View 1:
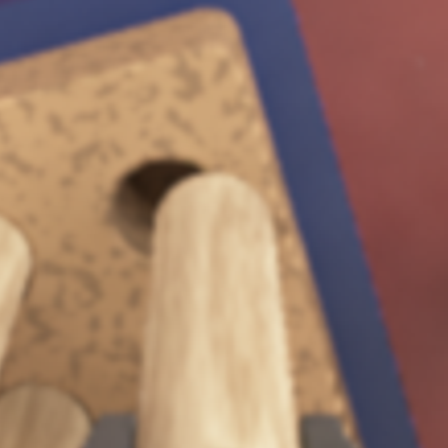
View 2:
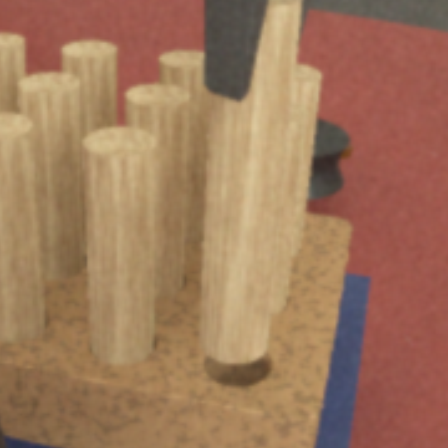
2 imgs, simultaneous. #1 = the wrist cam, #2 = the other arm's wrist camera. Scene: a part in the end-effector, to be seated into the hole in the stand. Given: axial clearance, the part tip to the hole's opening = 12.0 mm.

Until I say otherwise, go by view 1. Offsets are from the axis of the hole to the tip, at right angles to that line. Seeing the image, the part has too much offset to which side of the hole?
The right
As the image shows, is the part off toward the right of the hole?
Yes
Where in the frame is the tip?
[213, 228]
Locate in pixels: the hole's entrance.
[167, 212]
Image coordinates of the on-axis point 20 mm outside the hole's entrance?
[162, 261]
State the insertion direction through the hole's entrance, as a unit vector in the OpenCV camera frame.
[0.00, -0.08, 1.00]
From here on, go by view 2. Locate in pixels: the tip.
[233, 341]
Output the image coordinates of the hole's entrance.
[236, 363]
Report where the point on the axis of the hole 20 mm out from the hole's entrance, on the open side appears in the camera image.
[242, 296]
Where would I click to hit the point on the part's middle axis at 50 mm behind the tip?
[248, 144]
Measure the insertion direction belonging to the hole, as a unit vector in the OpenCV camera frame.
[-0.06, 0.83, 0.55]
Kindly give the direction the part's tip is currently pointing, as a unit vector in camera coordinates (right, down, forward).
[-0.05, 0.83, 0.56]
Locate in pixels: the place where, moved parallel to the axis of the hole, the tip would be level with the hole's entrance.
[230, 380]
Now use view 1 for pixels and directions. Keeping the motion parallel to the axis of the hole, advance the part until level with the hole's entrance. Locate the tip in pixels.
[213, 201]
